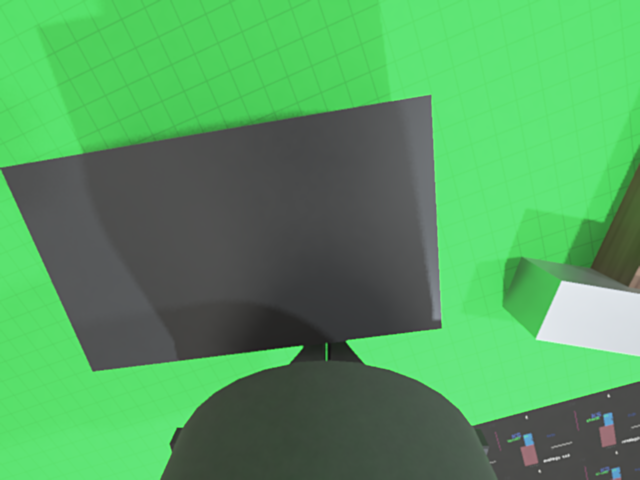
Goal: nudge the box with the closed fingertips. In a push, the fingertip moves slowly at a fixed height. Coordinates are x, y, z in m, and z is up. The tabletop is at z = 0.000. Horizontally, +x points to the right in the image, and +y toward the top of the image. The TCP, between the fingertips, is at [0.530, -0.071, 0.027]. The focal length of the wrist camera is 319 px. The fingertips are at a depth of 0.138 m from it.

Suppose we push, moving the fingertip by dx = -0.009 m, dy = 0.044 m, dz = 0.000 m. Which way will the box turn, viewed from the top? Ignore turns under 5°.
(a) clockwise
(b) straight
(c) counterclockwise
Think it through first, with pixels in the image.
The push goes from [326, 341] to [304, 245].
In the image, it goes mostly up.
The center of mass is at [254, 230].
The push's line passes right of the center of mass.
Pushing up, right of the center of mass, turns it counterclockwise.
Answer: c
